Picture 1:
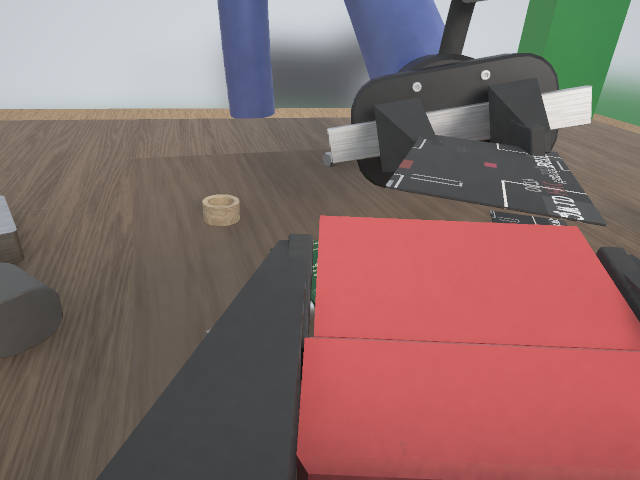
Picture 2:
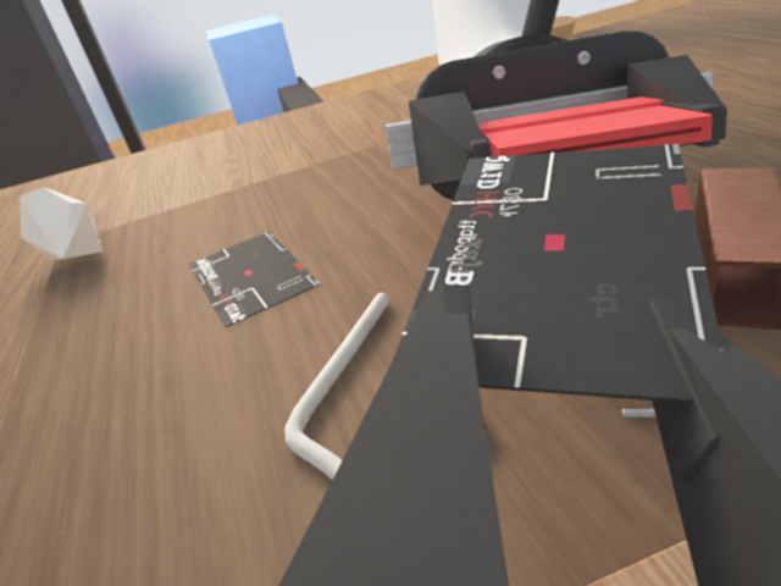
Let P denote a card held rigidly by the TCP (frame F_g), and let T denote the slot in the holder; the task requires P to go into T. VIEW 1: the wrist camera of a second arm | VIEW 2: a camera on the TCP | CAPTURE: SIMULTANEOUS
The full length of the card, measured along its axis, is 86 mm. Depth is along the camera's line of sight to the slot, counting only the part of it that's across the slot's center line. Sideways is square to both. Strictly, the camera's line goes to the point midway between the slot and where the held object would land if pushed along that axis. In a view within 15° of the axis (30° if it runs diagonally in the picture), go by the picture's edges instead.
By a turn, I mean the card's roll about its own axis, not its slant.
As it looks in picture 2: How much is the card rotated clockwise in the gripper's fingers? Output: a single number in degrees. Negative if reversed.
-15
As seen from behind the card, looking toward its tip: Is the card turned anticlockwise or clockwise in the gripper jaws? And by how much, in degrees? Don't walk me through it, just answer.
anticlockwise, 15°
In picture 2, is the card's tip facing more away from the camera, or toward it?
away
